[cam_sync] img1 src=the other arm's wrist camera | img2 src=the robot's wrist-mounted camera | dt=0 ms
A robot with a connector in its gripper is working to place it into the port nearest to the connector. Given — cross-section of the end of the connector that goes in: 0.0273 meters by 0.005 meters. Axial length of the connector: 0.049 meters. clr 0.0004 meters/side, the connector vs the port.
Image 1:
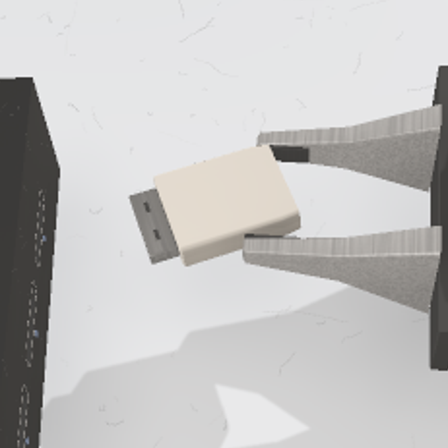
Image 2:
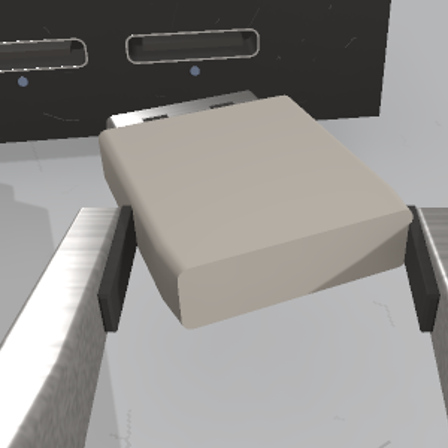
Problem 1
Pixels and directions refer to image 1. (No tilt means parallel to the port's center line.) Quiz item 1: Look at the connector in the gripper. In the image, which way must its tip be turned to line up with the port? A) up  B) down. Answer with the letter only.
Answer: A
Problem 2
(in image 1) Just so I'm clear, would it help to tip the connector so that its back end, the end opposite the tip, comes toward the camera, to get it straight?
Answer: Yes
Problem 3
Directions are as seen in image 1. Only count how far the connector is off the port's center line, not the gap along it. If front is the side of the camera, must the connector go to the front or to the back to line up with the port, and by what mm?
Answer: To the back, 2.8 mm.
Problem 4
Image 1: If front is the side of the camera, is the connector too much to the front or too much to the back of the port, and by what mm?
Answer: Too much to the front, 2.8 mm.
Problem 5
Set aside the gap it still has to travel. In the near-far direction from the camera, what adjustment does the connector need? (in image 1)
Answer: Move it farther from the camera.
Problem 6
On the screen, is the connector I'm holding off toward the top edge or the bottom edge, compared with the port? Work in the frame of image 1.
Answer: bottom
